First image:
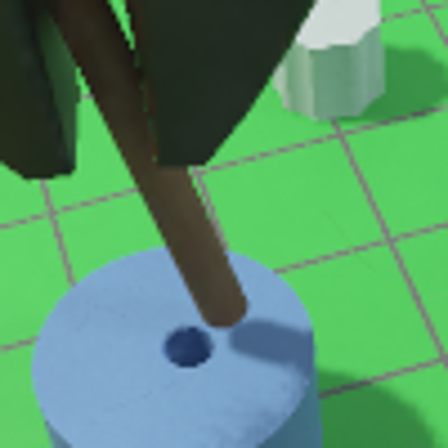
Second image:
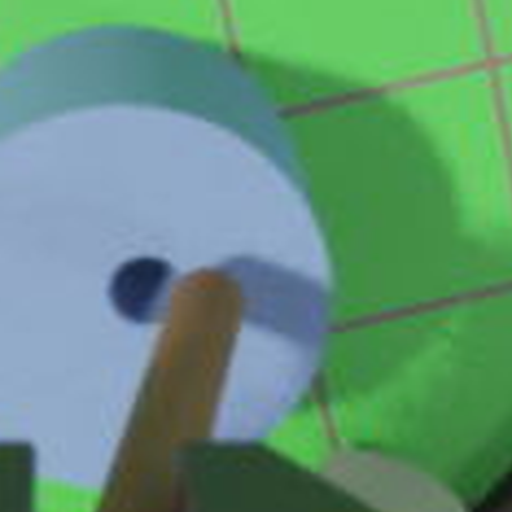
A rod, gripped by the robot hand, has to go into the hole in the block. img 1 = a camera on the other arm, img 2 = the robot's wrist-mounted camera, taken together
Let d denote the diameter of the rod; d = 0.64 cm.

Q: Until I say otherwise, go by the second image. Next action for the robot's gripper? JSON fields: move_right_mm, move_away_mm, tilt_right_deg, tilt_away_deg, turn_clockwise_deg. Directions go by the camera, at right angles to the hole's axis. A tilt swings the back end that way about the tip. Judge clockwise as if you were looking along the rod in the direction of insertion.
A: {"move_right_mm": -5.3, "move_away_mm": 1.0, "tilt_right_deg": 11, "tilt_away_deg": 1, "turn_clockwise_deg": 0}
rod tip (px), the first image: [224, 309]
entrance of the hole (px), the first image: [189, 345]
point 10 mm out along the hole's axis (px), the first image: [180, 298]
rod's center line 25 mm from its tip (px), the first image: [165, 184]
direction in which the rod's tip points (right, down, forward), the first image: [0.25, 0.57, 0.78]
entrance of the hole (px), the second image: [147, 292]
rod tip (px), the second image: [209, 301]
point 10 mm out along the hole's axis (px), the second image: [150, 343]
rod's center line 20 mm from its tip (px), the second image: [173, 415]
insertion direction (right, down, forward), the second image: [0.00, -0.28, 0.96]
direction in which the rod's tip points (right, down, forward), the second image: [0.19, -0.28, 0.94]
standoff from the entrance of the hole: 5 mm
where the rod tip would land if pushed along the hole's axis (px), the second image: [205, 276]
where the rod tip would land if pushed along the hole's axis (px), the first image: [228, 333]
